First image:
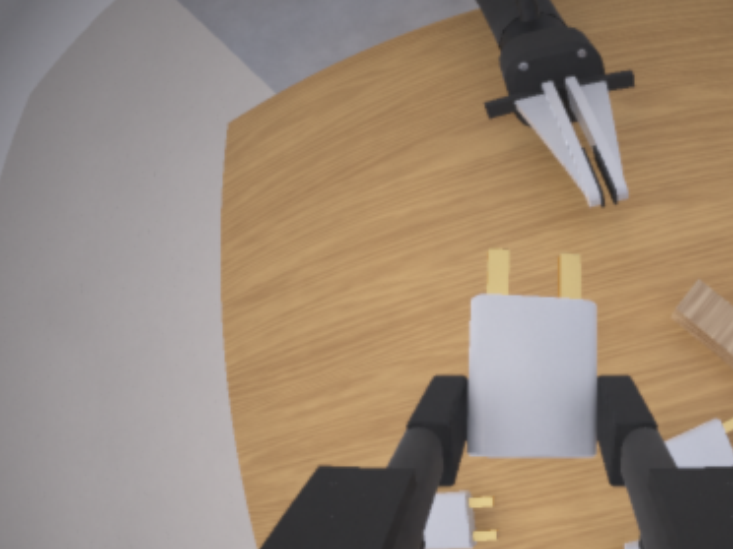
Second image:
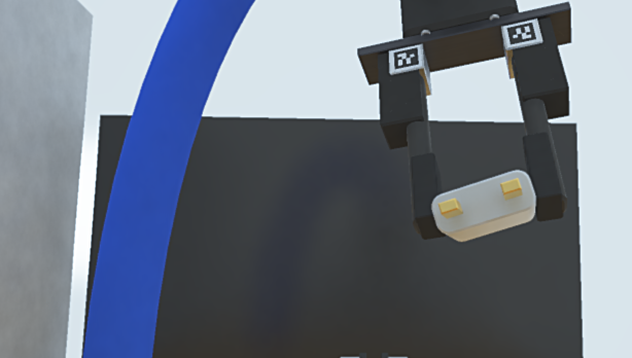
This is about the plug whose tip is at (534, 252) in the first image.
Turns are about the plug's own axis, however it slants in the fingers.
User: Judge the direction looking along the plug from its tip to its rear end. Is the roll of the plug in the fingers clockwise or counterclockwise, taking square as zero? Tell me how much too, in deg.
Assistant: counterclockwise, 8°
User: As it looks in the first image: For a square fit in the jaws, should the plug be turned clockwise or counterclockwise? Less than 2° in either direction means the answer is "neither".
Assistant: counterclockwise
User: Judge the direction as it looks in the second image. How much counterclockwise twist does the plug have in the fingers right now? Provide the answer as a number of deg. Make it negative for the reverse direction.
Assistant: 8
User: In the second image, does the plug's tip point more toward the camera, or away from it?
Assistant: toward
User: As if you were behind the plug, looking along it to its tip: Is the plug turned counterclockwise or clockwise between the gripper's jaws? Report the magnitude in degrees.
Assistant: clockwise, 8°
